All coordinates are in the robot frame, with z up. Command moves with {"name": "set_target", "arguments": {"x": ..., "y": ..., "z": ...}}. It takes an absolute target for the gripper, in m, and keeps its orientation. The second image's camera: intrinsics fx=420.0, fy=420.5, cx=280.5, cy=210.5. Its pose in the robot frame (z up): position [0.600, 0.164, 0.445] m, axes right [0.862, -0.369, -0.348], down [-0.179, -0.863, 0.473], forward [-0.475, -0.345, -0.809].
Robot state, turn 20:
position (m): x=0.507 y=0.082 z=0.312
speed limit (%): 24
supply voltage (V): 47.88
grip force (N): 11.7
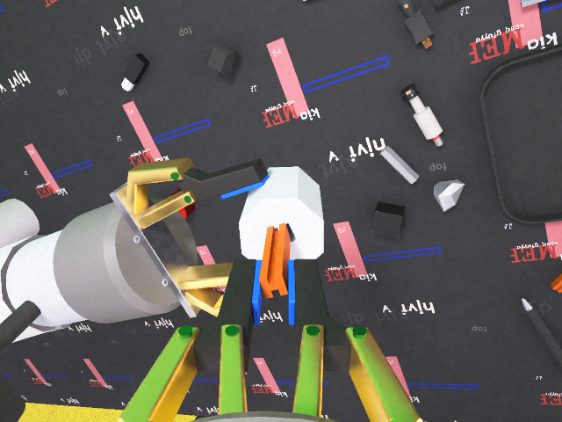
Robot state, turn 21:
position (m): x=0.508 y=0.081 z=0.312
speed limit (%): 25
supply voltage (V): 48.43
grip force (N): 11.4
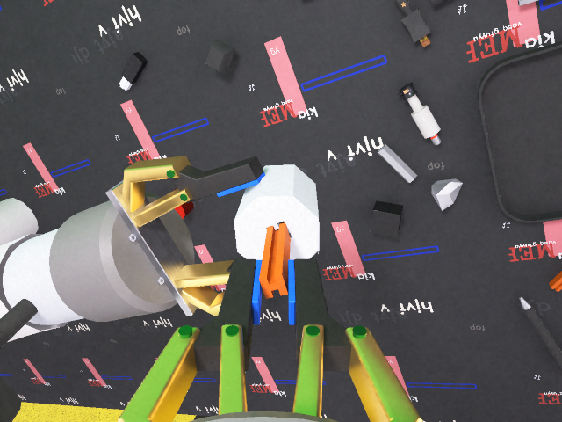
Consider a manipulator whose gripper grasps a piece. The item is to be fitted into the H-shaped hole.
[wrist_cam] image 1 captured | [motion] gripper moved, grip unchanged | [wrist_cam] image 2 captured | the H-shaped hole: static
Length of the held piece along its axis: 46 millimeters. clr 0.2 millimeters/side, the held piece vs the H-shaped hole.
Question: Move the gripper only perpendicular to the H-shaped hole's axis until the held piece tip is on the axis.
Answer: {"name": "set_target", "arguments": {"x": 0.508, "y": 0.081, "z": 0.312}}
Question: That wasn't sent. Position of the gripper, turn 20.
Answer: x=0.507 y=0.082 z=0.312
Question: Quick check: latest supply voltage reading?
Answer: 48.43 V
